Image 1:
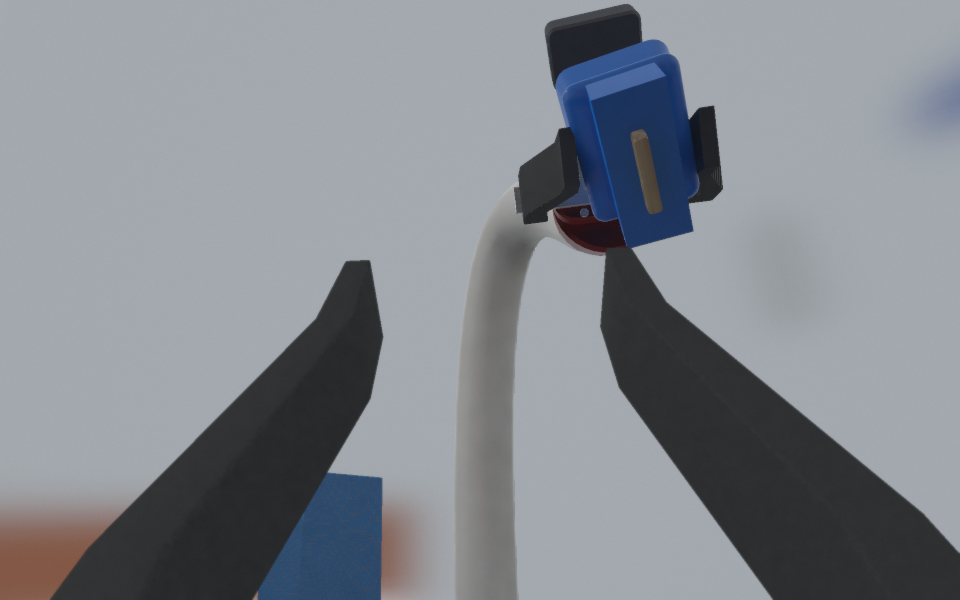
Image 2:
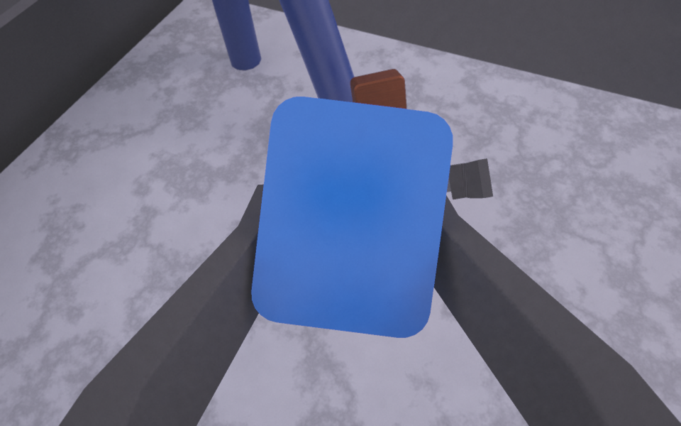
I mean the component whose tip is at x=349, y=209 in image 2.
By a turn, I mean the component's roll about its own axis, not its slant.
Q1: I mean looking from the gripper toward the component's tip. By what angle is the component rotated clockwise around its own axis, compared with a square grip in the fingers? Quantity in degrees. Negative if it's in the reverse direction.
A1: 10
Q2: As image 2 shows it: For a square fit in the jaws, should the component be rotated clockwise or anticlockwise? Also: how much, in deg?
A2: Anticlockwise, 10°
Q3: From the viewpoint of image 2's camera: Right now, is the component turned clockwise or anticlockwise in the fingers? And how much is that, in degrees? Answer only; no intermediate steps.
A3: Clockwise, 10°
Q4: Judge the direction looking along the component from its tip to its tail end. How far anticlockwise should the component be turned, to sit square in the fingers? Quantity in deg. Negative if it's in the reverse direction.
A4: -10
